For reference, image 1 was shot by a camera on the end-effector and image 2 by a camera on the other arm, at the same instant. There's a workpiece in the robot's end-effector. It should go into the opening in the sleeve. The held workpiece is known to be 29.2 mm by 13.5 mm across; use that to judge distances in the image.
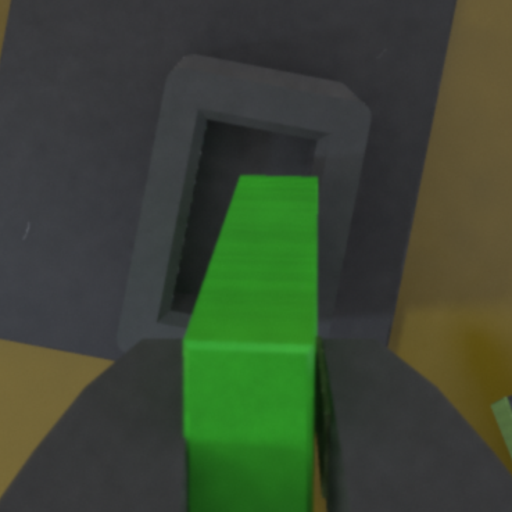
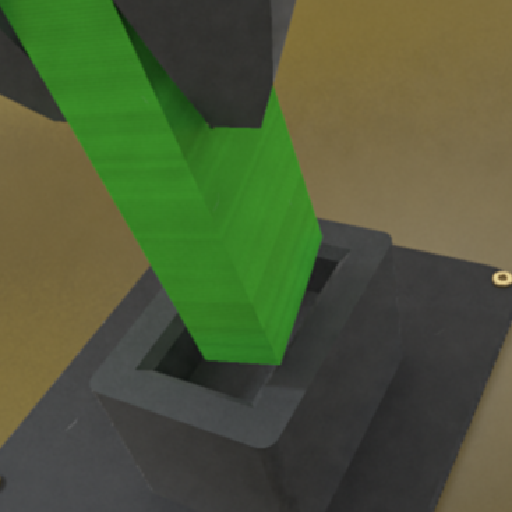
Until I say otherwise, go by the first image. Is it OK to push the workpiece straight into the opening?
No. Tilt the workpiece's tail end 5.0 deg right and 3.3 deg toward the top of the picture, pivoting on its tip. Roll it 10.9 deg clockwise, as seen from its tail end. Move the workpiece 6.2 mm left and 3.2 mm toward the top of the picture. Then slide it straight in.
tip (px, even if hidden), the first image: [278, 256]
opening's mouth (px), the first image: [243, 228]
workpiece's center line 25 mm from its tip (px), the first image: [271, 312]
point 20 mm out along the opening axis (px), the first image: [243, 259]
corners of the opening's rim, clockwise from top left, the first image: [206, 120], [318, 142], [280, 335], [169, 314]
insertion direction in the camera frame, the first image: [0.00, -0.02, 1.00]
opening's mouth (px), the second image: [248, 307]
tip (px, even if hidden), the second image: [267, 298]
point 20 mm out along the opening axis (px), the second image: [224, 227]
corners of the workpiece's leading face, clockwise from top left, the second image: [258, 241], [319, 241], [278, 363], [211, 359]
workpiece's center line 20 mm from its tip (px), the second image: [232, 215]
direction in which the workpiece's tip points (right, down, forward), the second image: [0.24, 0.62, 0.75]
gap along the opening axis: 6.7 mm
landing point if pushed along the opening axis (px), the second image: [274, 322]
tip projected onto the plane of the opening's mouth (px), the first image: [277, 245]
